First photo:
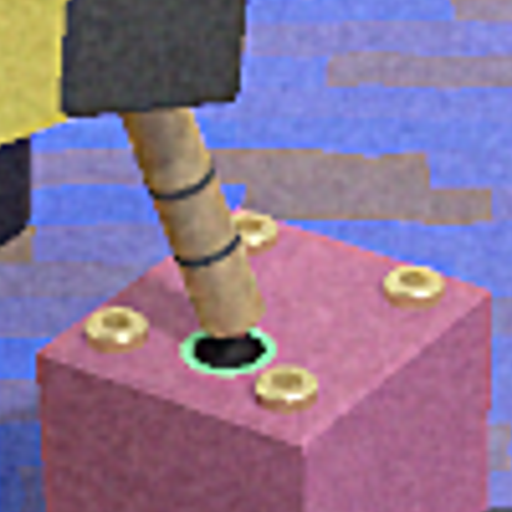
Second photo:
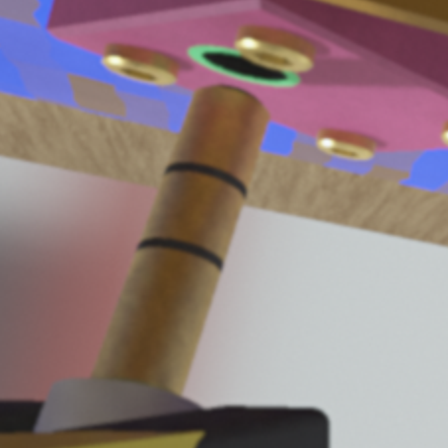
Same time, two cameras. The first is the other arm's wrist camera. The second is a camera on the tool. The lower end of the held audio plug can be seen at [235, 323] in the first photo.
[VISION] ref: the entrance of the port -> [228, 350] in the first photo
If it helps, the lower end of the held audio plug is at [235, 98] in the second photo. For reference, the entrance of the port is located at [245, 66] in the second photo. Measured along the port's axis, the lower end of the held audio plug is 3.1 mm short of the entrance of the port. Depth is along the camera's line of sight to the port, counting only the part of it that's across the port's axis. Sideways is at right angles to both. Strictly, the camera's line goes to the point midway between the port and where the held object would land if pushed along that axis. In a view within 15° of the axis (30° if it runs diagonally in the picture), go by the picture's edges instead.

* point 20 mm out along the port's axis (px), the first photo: [222, 162]
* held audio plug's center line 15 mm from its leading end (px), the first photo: [186, 194]
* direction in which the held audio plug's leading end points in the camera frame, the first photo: [0.24, 0.76, 0.61]
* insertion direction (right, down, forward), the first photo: [-0.02, 0.83, 0.56]
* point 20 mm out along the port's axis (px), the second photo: [199, 275]
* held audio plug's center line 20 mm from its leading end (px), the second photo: [169, 291]
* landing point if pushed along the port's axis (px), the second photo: [241, 67]
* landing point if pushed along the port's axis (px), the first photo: [236, 351]
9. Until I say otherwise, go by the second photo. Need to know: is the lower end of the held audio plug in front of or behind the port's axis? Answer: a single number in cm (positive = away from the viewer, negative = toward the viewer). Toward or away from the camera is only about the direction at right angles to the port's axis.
0.08
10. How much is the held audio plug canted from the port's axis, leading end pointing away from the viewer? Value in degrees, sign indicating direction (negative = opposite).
16
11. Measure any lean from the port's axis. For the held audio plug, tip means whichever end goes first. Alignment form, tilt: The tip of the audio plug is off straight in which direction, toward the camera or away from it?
The tip is off straight by 16° away from the camera.
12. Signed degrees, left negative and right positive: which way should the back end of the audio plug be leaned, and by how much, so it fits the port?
+5°
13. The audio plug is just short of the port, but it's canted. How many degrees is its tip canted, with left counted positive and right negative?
-5°
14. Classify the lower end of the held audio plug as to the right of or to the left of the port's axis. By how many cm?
0.02 cm left
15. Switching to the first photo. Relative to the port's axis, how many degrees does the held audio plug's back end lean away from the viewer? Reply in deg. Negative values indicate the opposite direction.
-3
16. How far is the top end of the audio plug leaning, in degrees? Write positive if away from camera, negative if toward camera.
-3°
